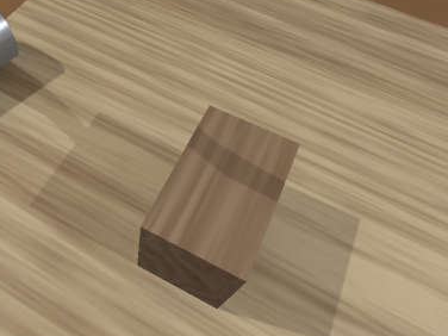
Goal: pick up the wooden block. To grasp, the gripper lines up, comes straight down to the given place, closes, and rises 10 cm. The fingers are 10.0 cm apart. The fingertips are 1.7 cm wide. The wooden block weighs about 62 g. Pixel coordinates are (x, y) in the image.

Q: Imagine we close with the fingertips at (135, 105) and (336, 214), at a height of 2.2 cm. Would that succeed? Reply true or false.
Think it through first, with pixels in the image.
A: Way in: clear.
The fingers overlap it by 2.6 cm from their tips.
Width at the pads: 3.8 cm
Once gripped, the pads press on it about 5° from head-on.
Weight: about 62 g
Center of mass: (213, 208), 2.7 cm horizontally from the middle of where it's gripped
The pads can hold that.
Answer: true
